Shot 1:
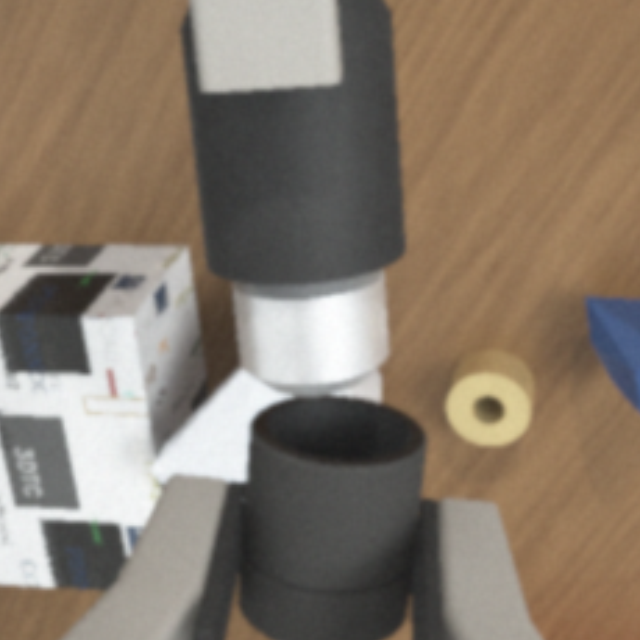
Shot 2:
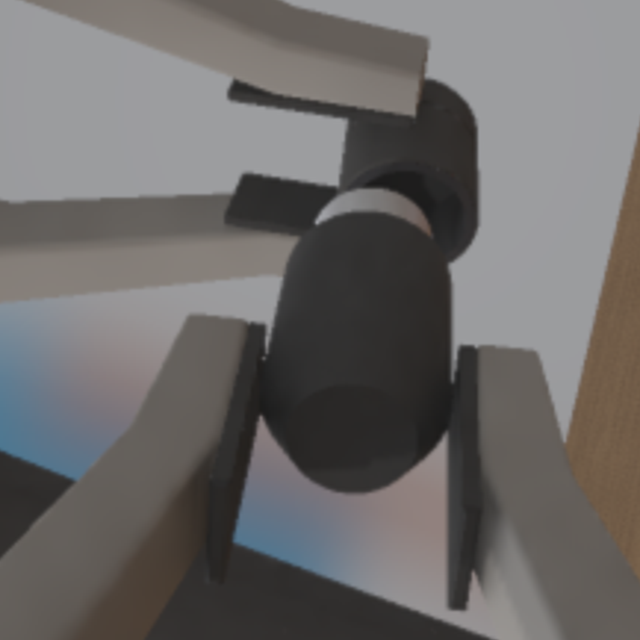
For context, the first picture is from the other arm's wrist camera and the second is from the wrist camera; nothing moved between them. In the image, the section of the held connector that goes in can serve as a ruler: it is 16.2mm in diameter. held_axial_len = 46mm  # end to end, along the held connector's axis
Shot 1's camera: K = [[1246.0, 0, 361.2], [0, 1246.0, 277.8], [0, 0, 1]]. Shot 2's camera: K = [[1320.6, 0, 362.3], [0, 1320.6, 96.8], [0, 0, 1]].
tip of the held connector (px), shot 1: (316,376)
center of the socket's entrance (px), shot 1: (339,428)
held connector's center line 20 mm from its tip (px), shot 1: (301,200)
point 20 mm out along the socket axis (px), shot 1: (354,263)
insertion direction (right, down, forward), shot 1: [-0.09, 0.95, 0.29]
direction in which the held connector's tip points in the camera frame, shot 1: [0.07, 0.95, 0.30]
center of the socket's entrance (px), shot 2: (406,219)
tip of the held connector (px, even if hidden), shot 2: (373,233)
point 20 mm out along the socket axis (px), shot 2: (401,311)
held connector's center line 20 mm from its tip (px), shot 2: (365,310)
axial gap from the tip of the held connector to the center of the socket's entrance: 8.0 mm
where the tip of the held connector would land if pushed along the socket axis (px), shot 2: (376,199)
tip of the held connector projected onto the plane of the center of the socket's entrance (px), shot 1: (311,442)

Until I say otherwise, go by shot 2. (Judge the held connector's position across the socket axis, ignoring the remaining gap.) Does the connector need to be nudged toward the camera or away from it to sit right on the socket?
Away from it

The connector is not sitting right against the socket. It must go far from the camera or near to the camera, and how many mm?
Far from the camera, by 3.1 mm.

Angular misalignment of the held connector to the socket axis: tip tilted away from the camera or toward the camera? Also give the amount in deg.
9° away

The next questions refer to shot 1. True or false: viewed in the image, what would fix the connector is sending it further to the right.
True

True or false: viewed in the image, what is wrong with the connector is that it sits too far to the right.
False
